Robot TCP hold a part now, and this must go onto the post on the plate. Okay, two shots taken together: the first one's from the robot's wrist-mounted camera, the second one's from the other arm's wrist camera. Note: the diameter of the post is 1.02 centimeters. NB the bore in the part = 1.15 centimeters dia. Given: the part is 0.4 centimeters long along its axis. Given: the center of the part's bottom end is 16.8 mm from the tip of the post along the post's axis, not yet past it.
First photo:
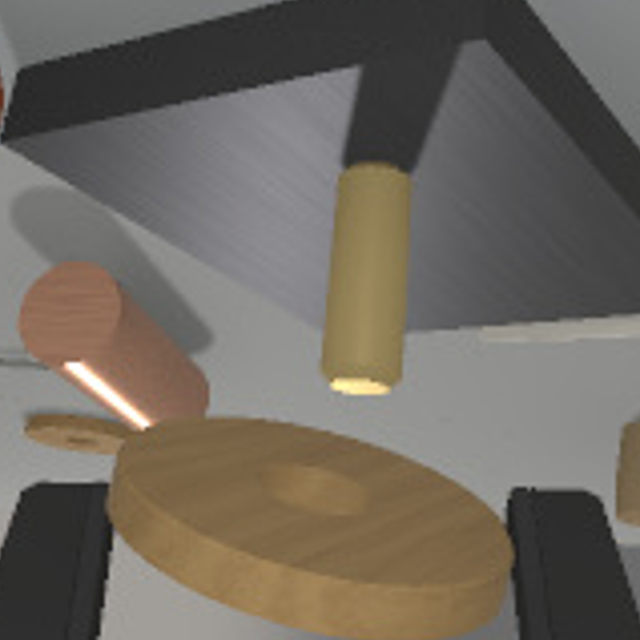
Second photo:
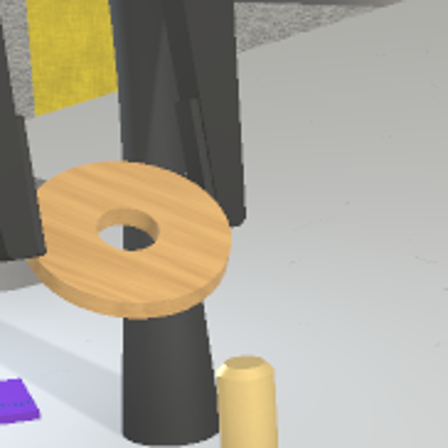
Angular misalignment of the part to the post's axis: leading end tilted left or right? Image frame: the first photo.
right

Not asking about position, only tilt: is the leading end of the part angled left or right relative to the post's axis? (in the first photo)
right

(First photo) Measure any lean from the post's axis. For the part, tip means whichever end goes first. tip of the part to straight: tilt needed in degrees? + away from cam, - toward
+28°

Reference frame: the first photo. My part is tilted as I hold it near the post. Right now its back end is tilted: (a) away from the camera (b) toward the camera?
a

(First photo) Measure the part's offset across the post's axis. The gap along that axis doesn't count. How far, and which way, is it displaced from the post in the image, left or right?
3.8 mm left

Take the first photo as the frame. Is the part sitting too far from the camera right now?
No

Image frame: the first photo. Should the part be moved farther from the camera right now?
Yes

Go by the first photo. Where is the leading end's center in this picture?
[315, 488]

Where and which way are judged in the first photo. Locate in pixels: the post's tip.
[359, 387]

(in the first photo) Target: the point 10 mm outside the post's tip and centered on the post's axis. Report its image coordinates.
[353, 473]

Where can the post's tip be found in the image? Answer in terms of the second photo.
[244, 362]

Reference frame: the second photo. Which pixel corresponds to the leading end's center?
[125, 246]

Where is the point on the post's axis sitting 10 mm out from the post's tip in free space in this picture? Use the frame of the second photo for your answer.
[241, 307]

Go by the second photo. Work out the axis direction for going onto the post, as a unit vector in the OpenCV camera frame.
[0.07, 0.98, 0.21]

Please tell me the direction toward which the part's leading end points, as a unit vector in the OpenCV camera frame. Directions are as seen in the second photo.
[-0.10, 0.77, 0.64]

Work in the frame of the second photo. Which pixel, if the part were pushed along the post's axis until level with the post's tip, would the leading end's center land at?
[131, 333]

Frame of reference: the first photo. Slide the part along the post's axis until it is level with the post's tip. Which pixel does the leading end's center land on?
[331, 313]
